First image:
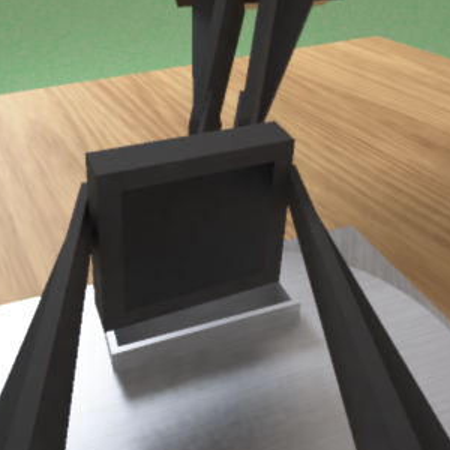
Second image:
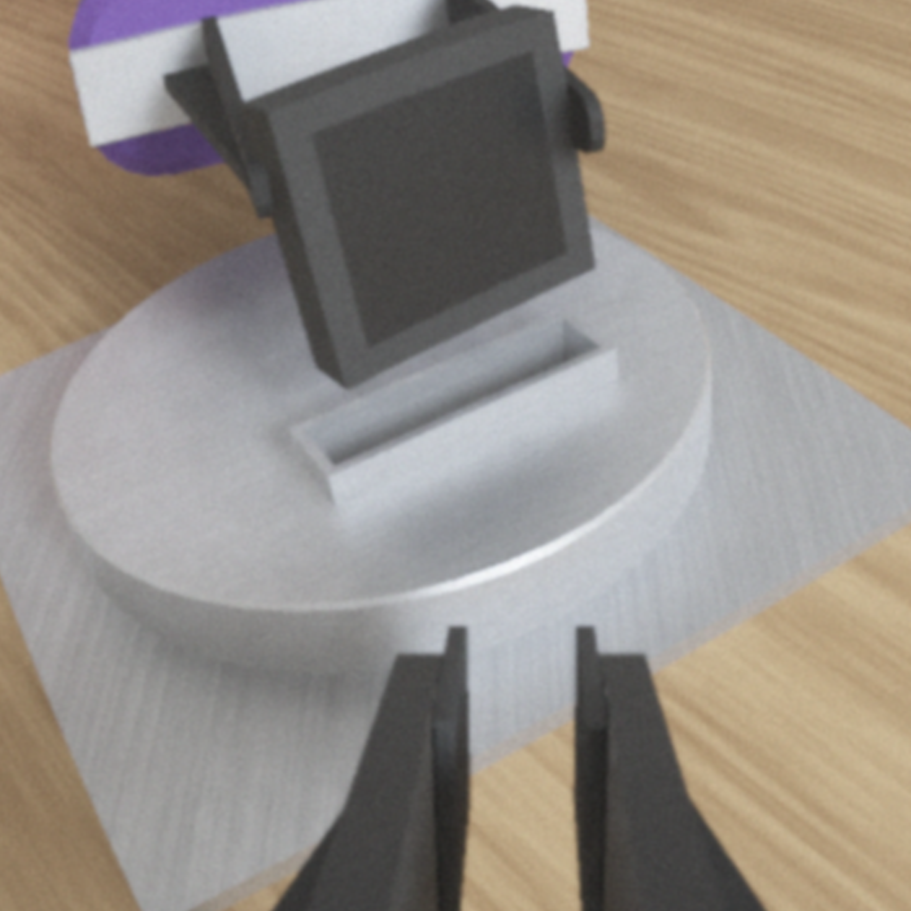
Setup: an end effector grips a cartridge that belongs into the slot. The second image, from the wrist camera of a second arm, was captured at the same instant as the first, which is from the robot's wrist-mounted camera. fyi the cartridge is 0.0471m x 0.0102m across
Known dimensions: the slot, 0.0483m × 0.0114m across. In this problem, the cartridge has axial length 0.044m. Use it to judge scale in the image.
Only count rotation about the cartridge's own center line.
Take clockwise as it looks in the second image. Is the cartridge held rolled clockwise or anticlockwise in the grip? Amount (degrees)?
anticlockwise, 18.4°
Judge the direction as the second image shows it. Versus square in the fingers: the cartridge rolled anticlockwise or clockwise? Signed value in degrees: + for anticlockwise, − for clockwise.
18.4
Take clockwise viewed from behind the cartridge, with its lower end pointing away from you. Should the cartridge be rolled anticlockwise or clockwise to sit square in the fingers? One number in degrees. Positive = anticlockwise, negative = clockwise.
-18.4
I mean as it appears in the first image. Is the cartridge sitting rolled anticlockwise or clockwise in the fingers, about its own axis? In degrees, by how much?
anticlockwise, 18.4°
